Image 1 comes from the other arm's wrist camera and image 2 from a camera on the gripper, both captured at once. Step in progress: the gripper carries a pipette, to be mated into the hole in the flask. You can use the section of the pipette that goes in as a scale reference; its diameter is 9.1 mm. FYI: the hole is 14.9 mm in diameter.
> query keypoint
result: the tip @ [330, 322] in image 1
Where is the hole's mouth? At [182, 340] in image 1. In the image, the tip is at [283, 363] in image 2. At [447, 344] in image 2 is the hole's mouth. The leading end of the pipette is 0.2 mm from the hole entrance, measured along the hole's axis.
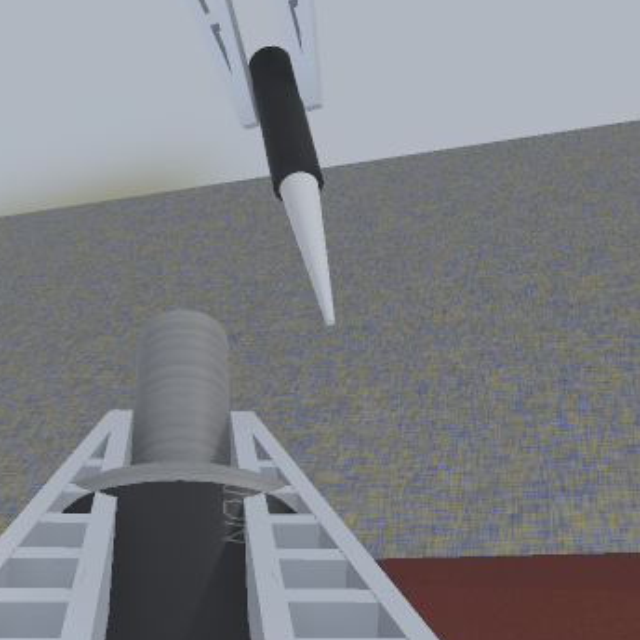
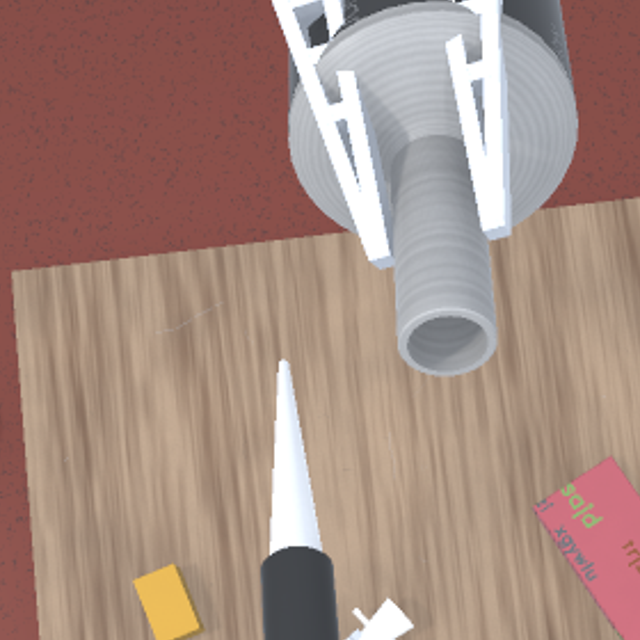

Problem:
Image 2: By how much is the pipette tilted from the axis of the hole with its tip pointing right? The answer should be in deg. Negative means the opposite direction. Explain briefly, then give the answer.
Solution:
Tip at [283, 363]
50 mm back along its center line: [298, 588]
If it were straight, that would be at [279, 595]
The difference has a component of 19.7 px right
At about 6.12 px/mm, that's 19.7 / 6.12 = 3.2 mm
Its rear end leans asin(3.2 / 50) = 4° that way, so its tip points left
Answer: -4
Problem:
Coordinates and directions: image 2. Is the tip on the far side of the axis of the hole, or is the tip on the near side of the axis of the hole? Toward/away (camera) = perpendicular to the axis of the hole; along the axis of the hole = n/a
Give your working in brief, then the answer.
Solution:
Image 2: tip at [283, 363], hole at [447, 344]
Image 1: tip at [330, 322], hole at [182, 340]
Let g be the gap along the axis, d the offset away from image 2's camera, and s the offset to the right in image 2
s ≈ -30.2 mm
In image 2 it looks 1.1 mm out along the axis: 0.74 g + 0.67 d + 0.06 s = 1.1
In image 1 it looks 4.1 mm out along the axis: 0.71 g - 0.67 d - 0.22 s = 4.1
Solving: g = 0.3 mm, d = 4.1 mm
Answer: Far side
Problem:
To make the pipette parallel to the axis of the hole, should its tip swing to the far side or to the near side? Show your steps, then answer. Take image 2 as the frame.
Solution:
If it were straight, the pipette would be seen about 49° from end-on
It's seen about 46° from end-on
Its rear end leans 49 - 46 = 3° to the near side, so its tip points to the far side
Answer: Near side
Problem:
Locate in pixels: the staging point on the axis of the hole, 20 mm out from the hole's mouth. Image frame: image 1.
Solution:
[183, 276]
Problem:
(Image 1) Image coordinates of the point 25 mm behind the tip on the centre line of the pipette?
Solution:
[311, 242]
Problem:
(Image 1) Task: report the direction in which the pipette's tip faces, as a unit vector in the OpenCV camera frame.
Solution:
[0.09, 0.68, -0.72]
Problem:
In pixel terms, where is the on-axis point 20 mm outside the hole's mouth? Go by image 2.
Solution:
[453, 431]
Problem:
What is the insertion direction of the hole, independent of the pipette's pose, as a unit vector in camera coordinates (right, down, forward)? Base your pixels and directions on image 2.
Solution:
[-0.04, -0.86, 0.51]
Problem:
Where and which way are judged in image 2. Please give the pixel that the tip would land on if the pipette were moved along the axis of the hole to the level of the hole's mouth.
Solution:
[283, 362]
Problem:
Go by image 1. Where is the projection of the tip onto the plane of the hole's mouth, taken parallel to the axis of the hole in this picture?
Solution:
[330, 323]
